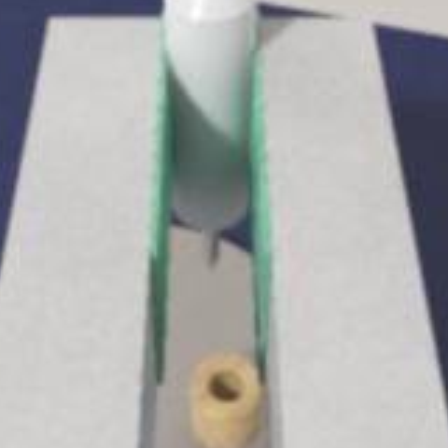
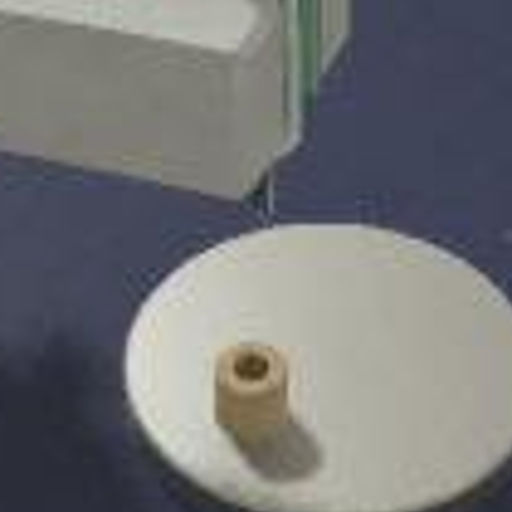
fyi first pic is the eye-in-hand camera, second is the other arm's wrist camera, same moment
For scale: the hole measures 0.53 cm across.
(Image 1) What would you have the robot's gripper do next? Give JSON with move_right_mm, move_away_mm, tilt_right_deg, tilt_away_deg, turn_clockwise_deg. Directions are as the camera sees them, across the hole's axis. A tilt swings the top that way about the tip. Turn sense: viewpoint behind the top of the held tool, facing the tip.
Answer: {"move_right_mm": 2.5, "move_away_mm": -1.0, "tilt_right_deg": 0, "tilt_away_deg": 1, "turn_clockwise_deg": 0}
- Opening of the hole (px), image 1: (227, 383)
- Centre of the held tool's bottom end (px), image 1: (210, 271)
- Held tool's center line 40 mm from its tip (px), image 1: (210, 51)
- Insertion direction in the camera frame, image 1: [-0.01, 0.80, 0.60]
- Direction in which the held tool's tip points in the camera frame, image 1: [-0.01, 0.79, 0.61]
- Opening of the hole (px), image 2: (251, 366)
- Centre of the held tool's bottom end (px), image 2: (264, 224)
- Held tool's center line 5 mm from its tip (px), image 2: (263, 195)
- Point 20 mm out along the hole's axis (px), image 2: (250, 263)
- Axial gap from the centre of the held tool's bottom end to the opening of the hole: 25.4 mm
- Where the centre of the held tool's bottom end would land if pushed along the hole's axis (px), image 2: (264, 356)
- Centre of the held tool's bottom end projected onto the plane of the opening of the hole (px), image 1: (210, 377)
